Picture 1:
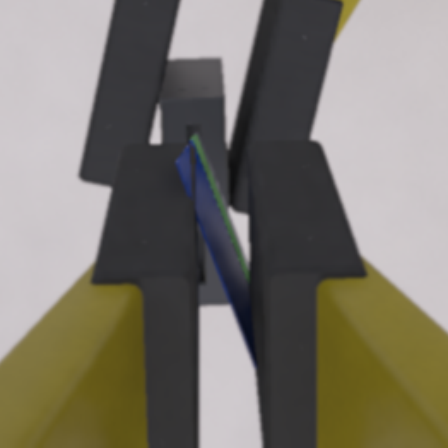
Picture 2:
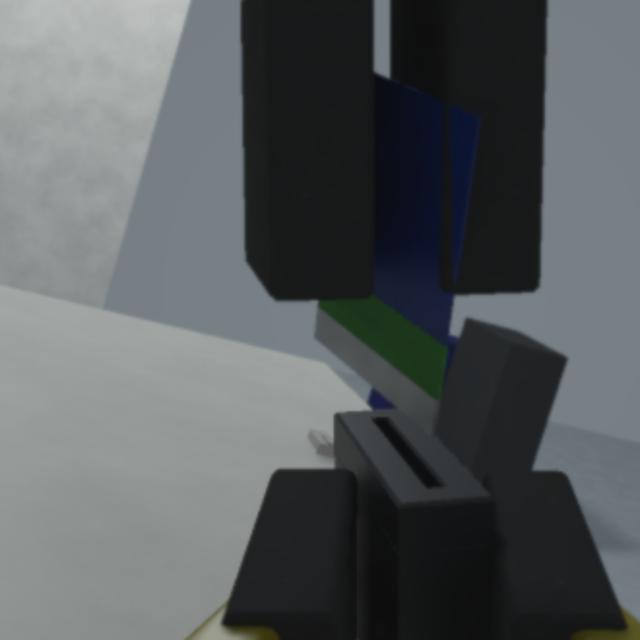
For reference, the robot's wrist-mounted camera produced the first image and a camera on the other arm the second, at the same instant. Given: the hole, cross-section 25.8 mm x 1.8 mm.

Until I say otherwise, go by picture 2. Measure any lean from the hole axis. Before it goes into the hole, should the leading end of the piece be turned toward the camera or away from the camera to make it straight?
toward
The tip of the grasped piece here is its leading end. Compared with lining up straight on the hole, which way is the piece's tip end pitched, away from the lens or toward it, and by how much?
Away from the lens, 12°
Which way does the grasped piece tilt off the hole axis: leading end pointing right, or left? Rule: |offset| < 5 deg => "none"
left
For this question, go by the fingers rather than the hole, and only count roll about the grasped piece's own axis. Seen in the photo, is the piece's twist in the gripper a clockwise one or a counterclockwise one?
It's a counterclockwise twist.
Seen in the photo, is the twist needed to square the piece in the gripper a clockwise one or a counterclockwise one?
It's a clockwise twist.
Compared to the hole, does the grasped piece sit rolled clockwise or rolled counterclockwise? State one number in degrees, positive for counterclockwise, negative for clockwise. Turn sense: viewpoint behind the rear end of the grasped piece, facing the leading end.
19
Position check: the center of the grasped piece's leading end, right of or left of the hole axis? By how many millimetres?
left, 4 mm
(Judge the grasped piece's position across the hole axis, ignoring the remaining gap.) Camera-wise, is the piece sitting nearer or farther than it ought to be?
nearer
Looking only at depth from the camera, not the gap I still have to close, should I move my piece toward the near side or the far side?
Toward the far side.
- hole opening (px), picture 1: (196, 205)
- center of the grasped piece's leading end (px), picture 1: (227, 211)
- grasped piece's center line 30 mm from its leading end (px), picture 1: (217, 259)
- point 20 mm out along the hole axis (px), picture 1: (195, 265)
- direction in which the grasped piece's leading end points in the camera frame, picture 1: [0.04, 0.04, 1.00]
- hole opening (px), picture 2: (405, 449)
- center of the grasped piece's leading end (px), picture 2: (370, 383)
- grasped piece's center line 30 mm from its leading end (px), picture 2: (402, 112)
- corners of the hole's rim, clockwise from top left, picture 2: (372, 418), (386, 417), (444, 486), (428, 487)
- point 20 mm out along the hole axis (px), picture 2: (406, 274)
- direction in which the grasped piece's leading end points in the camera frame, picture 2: [-0.12, 0.92, 0.37]
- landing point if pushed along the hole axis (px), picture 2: (370, 458)
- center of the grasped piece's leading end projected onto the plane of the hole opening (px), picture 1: (226, 189)
